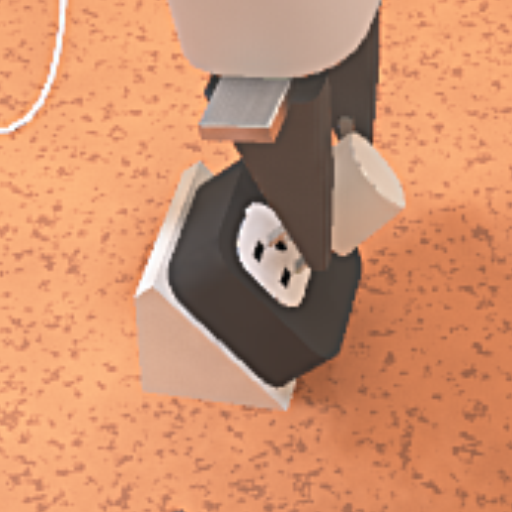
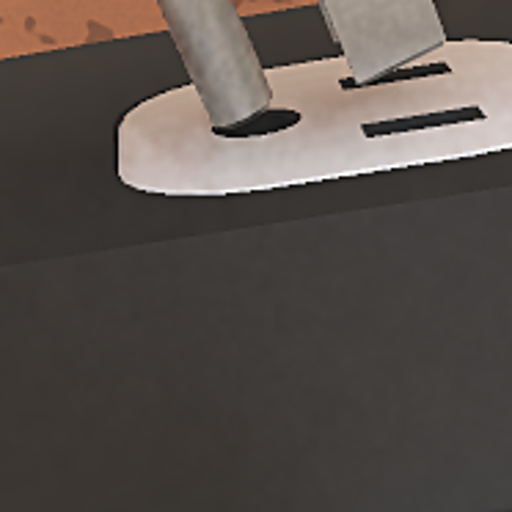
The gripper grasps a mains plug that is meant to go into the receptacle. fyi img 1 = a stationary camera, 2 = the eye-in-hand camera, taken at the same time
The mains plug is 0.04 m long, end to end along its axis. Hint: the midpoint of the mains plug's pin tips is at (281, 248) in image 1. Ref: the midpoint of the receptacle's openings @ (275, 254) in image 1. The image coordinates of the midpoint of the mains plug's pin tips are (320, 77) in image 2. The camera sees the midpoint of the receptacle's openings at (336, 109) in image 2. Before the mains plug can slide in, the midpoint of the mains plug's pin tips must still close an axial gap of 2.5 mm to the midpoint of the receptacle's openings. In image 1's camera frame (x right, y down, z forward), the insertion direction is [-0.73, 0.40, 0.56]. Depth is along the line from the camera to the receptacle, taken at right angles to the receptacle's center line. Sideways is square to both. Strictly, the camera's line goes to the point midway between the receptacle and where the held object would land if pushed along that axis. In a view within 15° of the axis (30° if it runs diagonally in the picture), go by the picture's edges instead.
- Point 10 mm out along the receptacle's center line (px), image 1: (298, 240)
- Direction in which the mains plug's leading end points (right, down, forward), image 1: [-0.76, 0.58, 0.31]
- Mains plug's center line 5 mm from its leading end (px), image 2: (293, 12)
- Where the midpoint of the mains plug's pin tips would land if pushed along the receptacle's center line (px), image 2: (323, 113)
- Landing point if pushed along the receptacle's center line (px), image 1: (275, 251)

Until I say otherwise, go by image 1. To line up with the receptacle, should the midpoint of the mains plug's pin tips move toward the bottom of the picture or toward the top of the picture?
Down

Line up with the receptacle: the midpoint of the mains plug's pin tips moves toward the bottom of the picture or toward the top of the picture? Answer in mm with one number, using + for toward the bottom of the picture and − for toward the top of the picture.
0.8

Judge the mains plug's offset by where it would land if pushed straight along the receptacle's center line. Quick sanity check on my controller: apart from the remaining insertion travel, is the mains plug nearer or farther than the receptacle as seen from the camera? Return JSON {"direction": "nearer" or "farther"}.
{"direction": "farther"}

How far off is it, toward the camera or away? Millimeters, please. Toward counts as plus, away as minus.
-0.8 mm

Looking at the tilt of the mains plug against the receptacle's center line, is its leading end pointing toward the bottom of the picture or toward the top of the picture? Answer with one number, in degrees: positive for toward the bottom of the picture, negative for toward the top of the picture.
7

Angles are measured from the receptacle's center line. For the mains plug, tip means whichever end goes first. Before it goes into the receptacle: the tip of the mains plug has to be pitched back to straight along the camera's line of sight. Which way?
Away from the lens

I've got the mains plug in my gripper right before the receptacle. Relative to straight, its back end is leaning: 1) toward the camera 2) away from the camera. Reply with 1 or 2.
2

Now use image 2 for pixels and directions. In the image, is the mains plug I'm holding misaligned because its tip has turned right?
Yes

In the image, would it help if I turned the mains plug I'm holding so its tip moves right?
No
